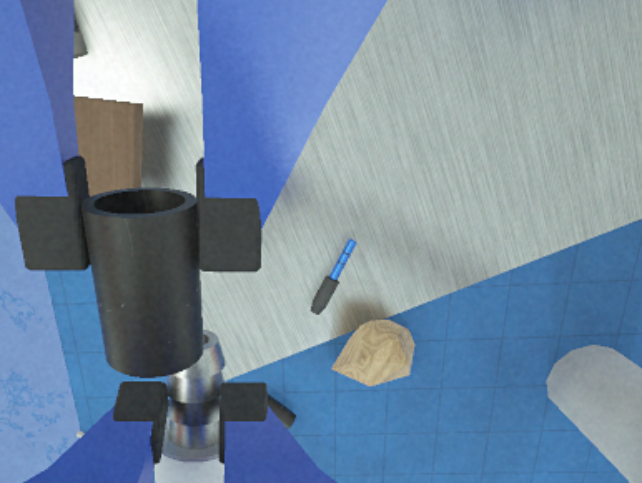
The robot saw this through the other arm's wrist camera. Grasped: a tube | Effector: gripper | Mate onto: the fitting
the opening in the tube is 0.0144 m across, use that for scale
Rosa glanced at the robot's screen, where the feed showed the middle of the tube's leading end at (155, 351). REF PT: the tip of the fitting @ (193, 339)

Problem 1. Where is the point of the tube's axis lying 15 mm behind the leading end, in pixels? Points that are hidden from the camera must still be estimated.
(147, 276)
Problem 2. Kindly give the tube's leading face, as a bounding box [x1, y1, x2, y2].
[106, 328, 203, 378]
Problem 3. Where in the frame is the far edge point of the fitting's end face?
(192, 328)
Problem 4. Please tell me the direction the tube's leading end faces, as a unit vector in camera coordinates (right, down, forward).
[0.00, 0.86, 0.51]
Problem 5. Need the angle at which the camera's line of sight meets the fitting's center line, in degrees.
64
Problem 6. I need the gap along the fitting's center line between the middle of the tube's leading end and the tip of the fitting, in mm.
4.9
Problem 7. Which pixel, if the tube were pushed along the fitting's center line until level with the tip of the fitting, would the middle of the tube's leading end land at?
(157, 374)
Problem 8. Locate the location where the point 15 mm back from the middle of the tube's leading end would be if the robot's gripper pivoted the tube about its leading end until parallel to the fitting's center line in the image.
(149, 274)
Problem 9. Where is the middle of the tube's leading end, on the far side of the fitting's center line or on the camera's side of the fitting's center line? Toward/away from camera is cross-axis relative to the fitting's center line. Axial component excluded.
Camera's side
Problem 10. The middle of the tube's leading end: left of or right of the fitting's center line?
Left
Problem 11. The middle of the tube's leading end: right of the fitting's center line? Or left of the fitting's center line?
Left
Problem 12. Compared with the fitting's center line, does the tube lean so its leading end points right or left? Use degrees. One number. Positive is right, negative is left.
1
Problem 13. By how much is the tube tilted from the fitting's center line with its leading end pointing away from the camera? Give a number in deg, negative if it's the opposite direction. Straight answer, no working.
3
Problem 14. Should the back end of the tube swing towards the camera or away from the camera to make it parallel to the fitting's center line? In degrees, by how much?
3 degrees away
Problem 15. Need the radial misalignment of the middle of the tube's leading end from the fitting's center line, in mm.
16.2
